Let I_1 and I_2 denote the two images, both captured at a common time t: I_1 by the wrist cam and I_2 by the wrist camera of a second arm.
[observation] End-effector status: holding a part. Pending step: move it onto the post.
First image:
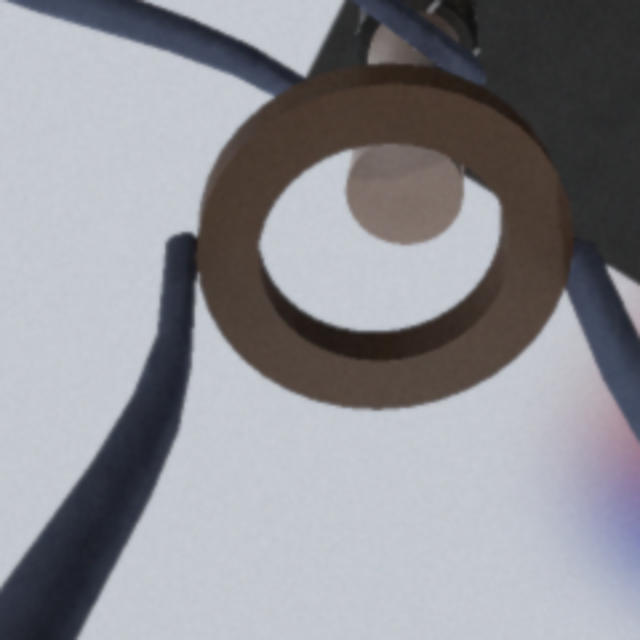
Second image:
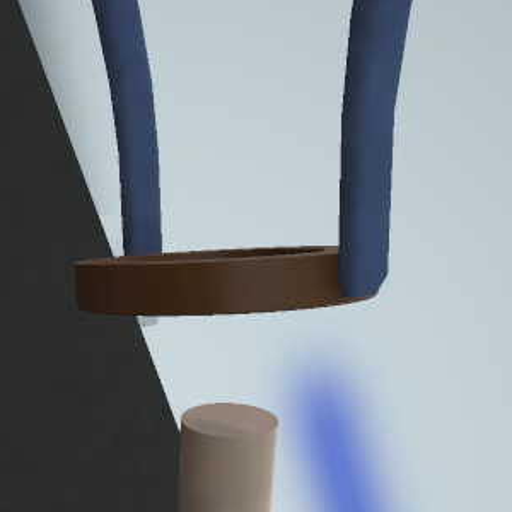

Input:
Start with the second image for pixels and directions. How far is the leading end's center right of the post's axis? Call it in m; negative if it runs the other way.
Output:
-0.002

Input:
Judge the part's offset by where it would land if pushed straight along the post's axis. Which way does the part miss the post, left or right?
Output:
left
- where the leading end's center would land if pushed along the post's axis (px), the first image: (387, 159)
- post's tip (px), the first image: (404, 192)
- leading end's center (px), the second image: (224, 299)
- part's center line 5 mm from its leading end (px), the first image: (384, 254)

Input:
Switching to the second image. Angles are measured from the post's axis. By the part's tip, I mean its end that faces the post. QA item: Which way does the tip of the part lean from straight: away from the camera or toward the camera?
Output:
The tip leans 8° toward the camera.

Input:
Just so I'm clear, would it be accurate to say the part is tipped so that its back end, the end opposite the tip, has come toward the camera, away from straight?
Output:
No
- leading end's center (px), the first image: (379, 229)
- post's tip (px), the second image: (229, 419)
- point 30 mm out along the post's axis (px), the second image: (243, 191)

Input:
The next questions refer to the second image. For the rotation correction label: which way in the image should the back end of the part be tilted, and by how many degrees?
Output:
Right, 4°

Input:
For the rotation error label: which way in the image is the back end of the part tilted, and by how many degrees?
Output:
Left, 4°
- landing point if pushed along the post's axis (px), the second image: (217, 430)

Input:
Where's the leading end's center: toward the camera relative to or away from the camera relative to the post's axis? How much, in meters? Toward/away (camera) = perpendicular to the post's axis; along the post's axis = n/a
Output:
toward, 0.004 m
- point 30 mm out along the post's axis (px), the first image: (393, 329)
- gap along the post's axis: 0.018 m
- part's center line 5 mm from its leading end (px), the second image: (223, 258)
